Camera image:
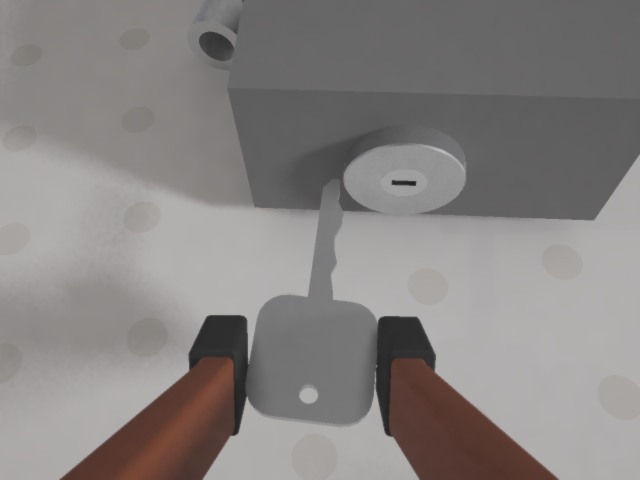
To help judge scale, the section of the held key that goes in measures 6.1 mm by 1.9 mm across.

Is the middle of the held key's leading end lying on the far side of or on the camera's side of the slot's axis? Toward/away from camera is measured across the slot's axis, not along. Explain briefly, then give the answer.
Tip at (336,181), slot at (403,182)
Gap along the axis ≈ 4.1 mm
Pushed straight in, it lands at (337,168)
Its miss has a component of 13.5 px towards the camera
Scale that way ≈ 2.28 px/mm
Offset = 13.5 / 2.28 = 5.9 mm
Final answer: camera's side

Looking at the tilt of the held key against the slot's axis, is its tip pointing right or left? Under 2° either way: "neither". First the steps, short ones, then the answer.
Tip at (336,181)
50 mm back along its center line: (311,376)
If it were straight, that would be at (324,375)
The difference has a component of 13.3 px left
At about 4.7 px/mm, that's 13.3 / 4.7 = 2.8 mm
Its back end leans asin(2.8 / 50) = 3° that way, so its tip points right
Final answer: right
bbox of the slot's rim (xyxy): [391, 180, 416, 185]
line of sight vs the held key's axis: 57°
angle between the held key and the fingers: 49°
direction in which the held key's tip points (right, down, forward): [0.12, -0.88, 0.46]
